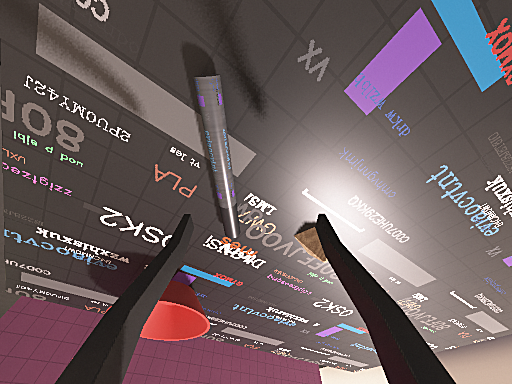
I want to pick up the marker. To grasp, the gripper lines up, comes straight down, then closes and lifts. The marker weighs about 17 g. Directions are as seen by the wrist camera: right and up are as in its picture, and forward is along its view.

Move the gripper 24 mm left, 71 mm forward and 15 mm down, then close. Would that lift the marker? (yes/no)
yes

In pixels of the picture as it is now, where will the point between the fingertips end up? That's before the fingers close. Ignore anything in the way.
(231, 225)

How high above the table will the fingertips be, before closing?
9 mm

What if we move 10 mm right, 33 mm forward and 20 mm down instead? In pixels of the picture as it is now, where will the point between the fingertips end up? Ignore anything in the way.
(267, 239)

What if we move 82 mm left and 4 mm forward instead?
(131, 219)
